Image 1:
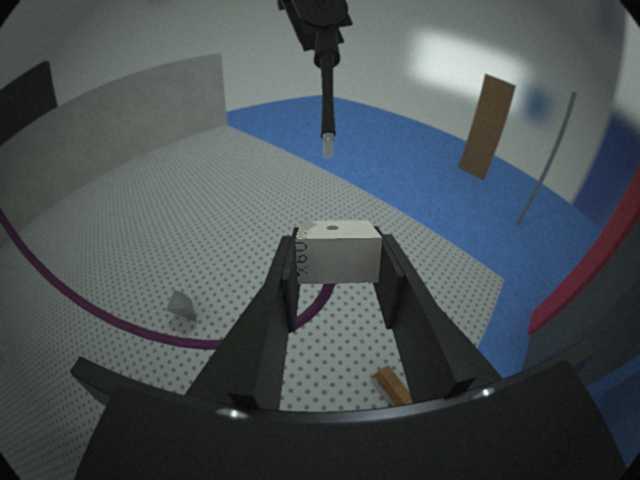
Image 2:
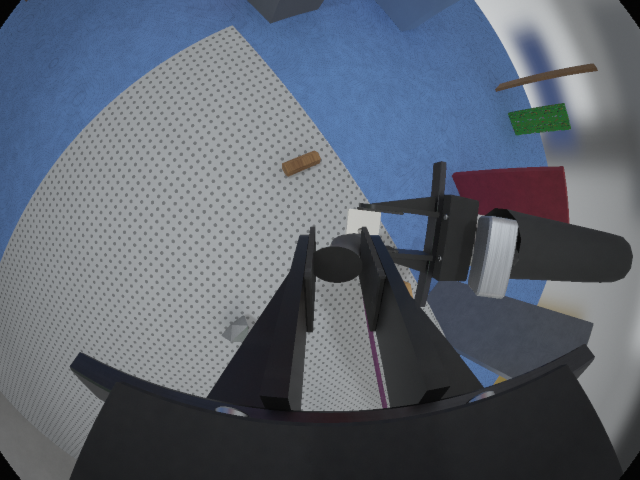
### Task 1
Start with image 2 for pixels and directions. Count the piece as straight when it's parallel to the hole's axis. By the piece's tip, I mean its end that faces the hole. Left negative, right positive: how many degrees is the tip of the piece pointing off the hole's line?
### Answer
9°

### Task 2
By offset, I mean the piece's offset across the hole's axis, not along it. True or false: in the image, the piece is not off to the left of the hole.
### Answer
False
